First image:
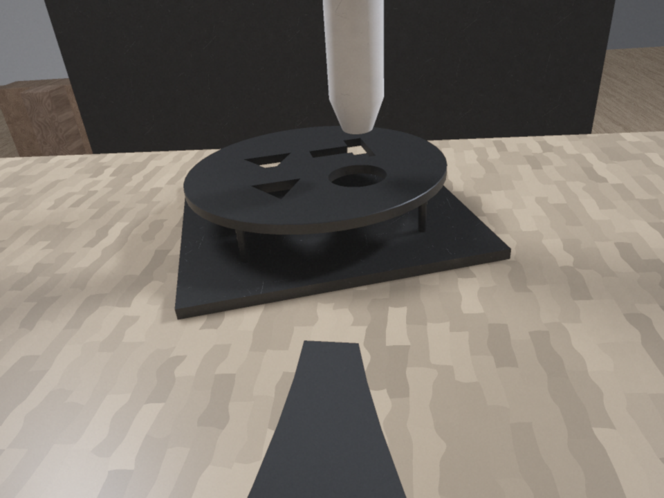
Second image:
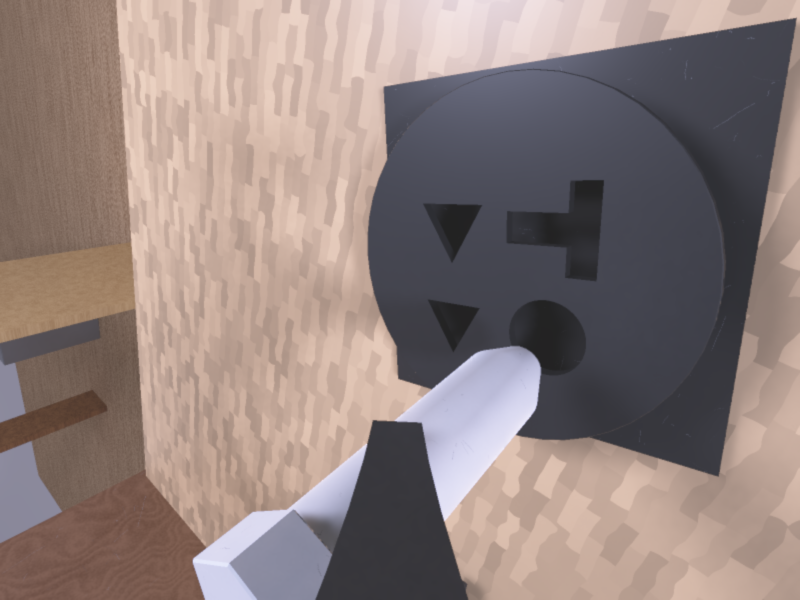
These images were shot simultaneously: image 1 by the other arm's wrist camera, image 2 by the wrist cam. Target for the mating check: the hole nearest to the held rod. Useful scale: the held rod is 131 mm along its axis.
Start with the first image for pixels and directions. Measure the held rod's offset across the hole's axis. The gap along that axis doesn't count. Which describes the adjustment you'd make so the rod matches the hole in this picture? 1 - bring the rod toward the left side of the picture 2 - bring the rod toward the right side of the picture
1
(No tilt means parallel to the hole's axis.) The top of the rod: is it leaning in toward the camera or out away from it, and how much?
In toward the camera, 5 degrees
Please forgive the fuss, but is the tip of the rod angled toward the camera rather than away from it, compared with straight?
No
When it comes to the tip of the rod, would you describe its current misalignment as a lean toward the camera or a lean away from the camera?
Away
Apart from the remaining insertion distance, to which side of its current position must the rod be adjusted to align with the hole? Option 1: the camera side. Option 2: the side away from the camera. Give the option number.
2
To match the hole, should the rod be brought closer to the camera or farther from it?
Farther
